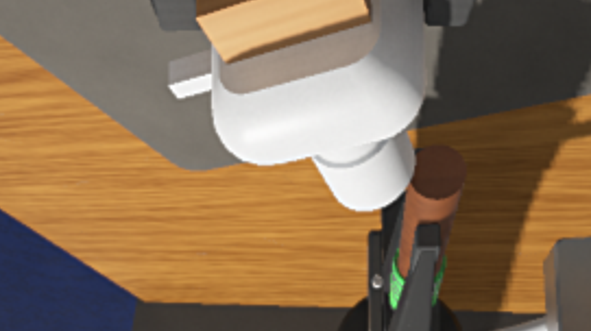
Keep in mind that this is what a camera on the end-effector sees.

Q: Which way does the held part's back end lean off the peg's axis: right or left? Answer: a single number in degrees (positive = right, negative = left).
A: -16
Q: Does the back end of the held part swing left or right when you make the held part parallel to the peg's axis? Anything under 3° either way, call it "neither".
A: Right
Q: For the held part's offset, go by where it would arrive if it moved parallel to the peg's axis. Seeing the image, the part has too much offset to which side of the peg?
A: The left
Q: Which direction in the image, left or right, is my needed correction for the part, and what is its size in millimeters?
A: Right, 16.3 mm
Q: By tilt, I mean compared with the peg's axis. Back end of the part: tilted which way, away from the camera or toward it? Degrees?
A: Away from the camera, 2°
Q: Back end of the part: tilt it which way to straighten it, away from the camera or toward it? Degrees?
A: Toward the camera, 2°
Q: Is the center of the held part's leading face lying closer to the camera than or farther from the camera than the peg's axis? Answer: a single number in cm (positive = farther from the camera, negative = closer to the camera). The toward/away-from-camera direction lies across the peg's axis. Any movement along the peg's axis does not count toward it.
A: -1.53
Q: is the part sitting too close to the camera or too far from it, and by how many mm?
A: too close to the camera, 15.3 mm
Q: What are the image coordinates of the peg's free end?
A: [437, 172]
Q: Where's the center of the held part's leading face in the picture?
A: [372, 169]
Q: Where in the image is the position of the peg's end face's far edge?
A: [440, 144]
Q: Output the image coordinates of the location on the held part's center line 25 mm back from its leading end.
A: [340, 103]
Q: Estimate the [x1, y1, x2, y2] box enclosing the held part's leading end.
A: [331, 128, 415, 211]
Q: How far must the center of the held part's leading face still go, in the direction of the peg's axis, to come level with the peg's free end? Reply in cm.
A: 2.87 cm
